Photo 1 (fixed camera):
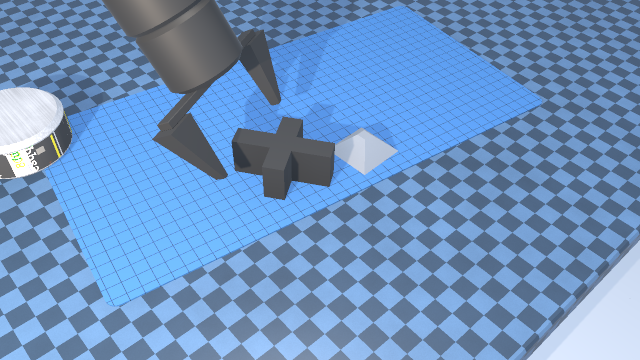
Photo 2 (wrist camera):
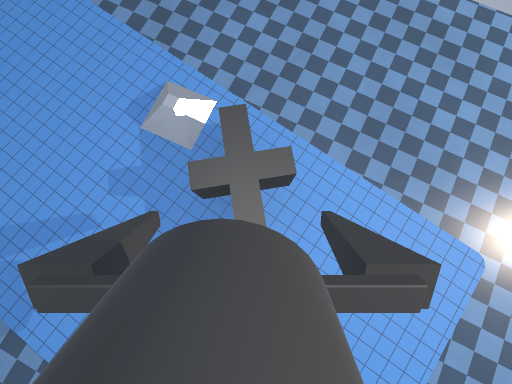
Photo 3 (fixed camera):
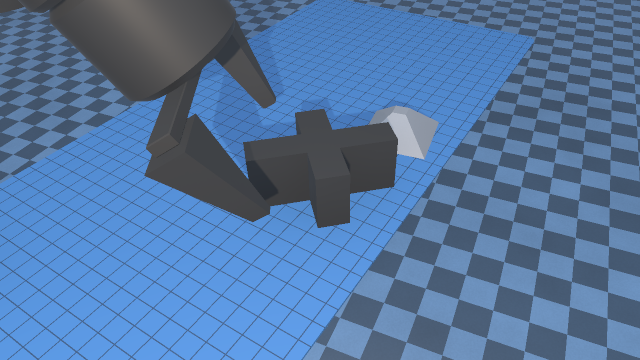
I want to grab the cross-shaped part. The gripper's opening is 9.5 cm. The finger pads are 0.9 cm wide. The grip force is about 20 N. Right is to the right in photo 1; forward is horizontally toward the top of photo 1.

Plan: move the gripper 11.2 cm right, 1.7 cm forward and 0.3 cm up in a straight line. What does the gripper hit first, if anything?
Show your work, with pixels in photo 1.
Path of the gripper's tip: (251, 138) to (387, 123)
Height above the table: 2.7 cm to 3.0 cm
After 3.0 cm, a finger hits the cross-shaped part at (262, 166).
Answer: The cross-shaped part
